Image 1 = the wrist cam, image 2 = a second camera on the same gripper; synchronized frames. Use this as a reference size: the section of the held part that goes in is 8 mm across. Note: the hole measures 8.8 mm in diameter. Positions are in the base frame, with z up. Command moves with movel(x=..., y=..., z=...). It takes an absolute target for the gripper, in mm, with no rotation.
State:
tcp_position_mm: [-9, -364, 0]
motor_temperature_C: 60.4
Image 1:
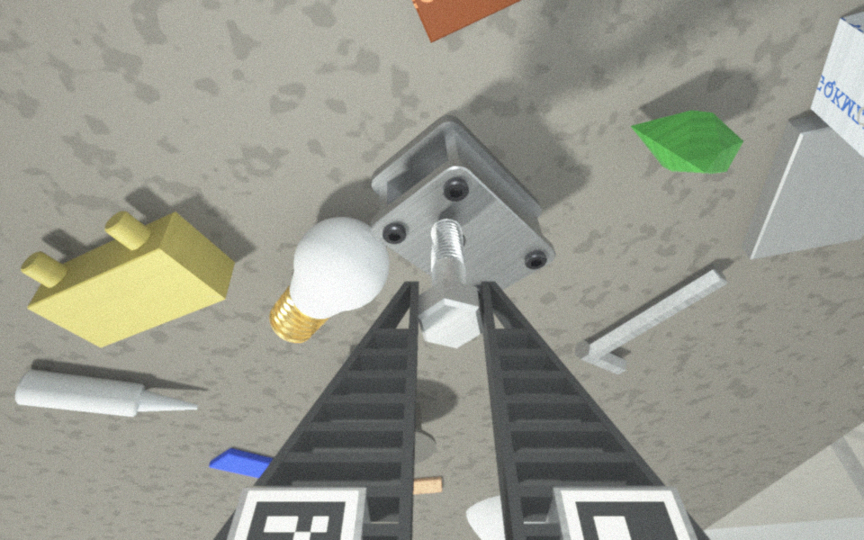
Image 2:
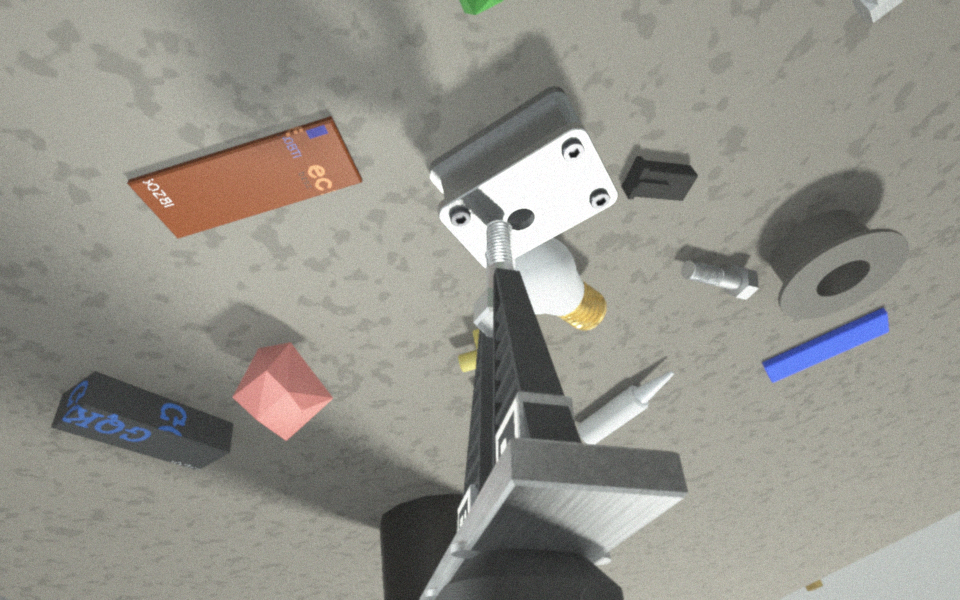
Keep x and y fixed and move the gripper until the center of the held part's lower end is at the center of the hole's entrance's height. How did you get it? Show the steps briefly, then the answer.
Now at [-9, -364, 0]
Move by [0, 0, -3]
x: -9 + 0 = -9
y: -364 + 0 = -364
z: 0 - 3 = -3
Answer: movel(x=-9, y=-364, z=-3)
